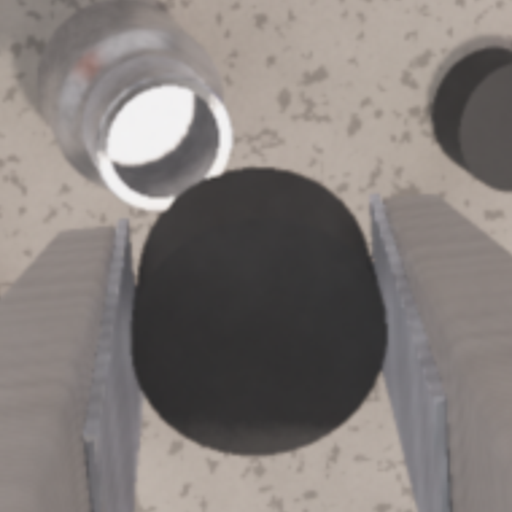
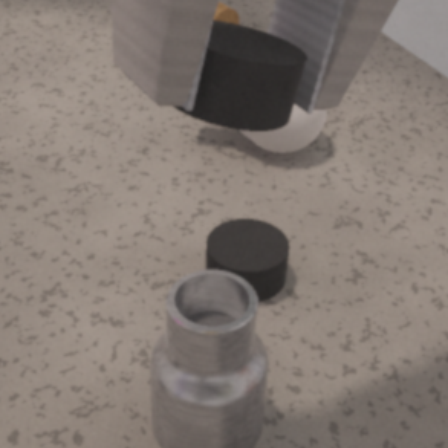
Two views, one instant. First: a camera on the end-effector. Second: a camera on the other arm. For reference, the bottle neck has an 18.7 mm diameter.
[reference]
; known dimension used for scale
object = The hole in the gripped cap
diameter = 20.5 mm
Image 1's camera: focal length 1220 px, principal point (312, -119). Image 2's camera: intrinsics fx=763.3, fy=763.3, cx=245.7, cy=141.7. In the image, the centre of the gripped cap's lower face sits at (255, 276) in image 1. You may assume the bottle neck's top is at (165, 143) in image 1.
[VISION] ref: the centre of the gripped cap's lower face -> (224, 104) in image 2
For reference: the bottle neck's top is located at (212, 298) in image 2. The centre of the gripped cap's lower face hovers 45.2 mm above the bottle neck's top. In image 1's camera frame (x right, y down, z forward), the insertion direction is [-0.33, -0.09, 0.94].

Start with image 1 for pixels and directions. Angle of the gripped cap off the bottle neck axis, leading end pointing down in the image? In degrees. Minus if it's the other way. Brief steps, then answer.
Leading end at (255, 276)
10 mm back along its center line: (259, 329)
If it were straight, that would be at (286, 320)
The difference has a component of 7.3 px down in the image
At about 10.6 px/mm, that's 7.3 / 10.6 = 0.7 mm
Its tail end leans asin(0.7 / 10) = 4° that way, so its leading end points up in the image
=> -4

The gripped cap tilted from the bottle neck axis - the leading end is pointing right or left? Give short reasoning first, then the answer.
Leading end at (255, 276)
10 mm back along its center line: (259, 329)
If it were straight, that would be at (286, 320)
The difference has a component of 26.0 px left
At about 10.69 px/mm, that's 26.0 / 10.69 = 2.4 mm
Its tail end leans asin(2.4 / 10) = 14° that way, so its leading end points right
=> right

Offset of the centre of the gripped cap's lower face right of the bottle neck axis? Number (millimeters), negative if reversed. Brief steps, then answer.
Leading end at (255, 276), bottle neck at (165, 143)
Gap along the axis ≈ 45.2 mm
Pushed straight on, it lands at (159, 141)
Its miss has a component of 6.1 px left
Scale that way ≈ 7.42 px/mm
Offset = 6.1 / 7.42 = 0.8 mm
=> -0.8

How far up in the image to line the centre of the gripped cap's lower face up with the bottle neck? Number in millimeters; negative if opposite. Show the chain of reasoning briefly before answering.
Leading end at (255, 276), bottle neck at (165, 143)
Gap along the axis ≈ 45.2 mm
Pushed straight on, it lands at (159, 141)
Its miss has a component of 3.3 px up in the image
Scale that way ≈ 7.3 px/mm
Offset = 3.3 / 7.3 = 0.5 mm
=> -0.5
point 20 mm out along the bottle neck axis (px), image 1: (201, 193)
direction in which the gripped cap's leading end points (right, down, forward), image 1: [-0.09, -0.17, 0.98]
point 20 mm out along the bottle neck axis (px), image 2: (215, 220)
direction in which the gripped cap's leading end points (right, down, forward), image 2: [-0.24, 0.90, 0.36]
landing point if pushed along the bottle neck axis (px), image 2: (216, 299)
